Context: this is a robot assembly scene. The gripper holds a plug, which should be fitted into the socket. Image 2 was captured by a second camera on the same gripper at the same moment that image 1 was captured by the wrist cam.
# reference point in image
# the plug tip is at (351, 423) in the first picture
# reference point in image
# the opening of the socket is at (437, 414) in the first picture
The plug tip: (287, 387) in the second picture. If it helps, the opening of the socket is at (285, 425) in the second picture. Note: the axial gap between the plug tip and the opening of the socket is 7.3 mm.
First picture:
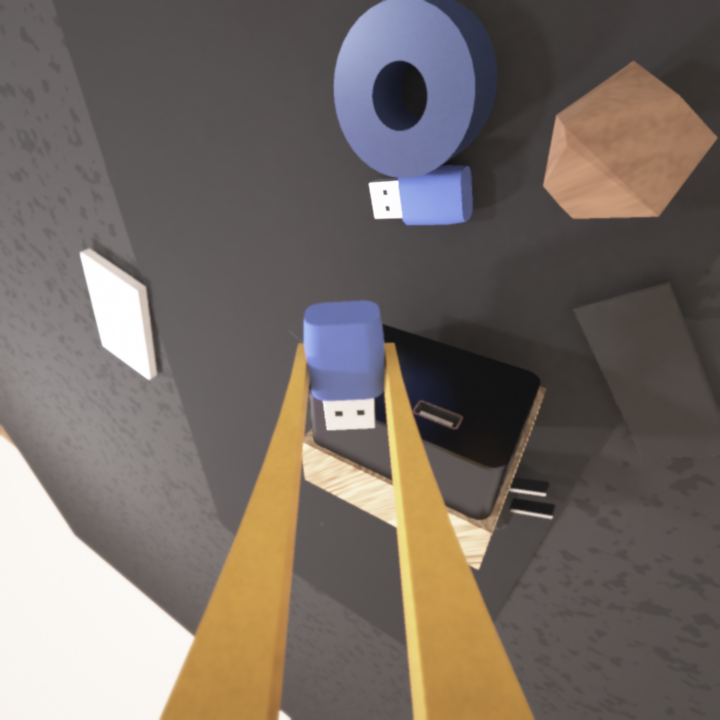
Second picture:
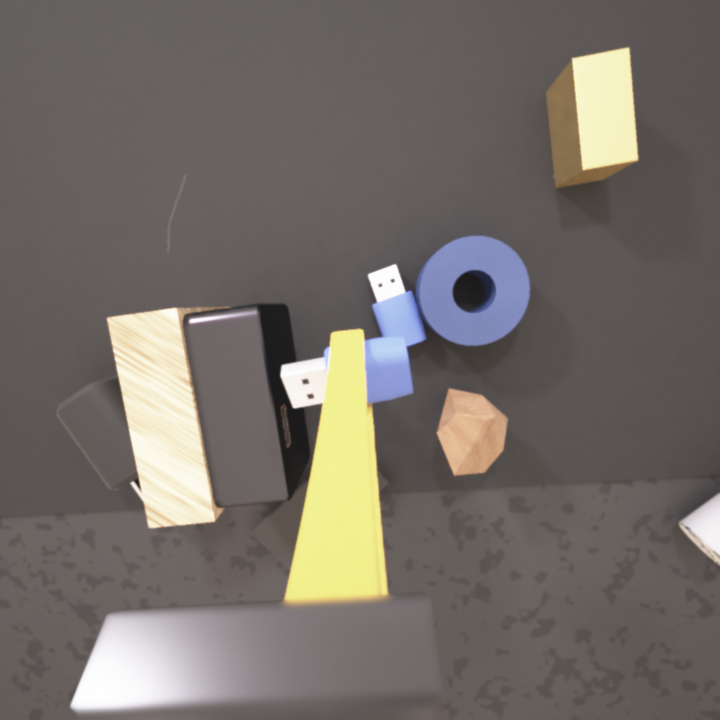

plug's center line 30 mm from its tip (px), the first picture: (342, 322)
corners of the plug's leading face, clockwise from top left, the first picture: (327, 418), (374, 415), (375, 428), (327, 430)
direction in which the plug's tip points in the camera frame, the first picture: [0.06, 0.80, 0.60]
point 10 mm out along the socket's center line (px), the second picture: (316, 422)
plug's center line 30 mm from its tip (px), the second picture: (398, 366)
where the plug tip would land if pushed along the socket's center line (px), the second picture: (260, 390)
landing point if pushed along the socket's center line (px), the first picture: (351, 442)
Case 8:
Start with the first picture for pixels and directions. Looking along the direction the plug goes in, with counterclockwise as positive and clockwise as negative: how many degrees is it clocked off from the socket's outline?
32°
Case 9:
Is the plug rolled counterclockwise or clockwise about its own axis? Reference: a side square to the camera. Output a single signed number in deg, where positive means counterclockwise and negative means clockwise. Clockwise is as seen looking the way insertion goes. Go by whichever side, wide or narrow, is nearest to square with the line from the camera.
-3
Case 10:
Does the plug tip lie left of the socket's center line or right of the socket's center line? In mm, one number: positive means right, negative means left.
-22.6
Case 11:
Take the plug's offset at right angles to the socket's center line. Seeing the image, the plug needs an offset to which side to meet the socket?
The right
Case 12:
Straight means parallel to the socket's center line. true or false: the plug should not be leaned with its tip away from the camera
false
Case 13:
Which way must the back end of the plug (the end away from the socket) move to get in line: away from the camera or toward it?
Toward it
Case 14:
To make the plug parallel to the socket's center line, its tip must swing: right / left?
left
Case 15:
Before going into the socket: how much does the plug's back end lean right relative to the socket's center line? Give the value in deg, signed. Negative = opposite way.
-3
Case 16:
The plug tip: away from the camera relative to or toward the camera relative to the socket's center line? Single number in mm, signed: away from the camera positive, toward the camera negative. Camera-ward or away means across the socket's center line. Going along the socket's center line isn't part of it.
-12.8
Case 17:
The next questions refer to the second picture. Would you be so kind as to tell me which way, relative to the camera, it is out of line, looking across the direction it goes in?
Toward the camera
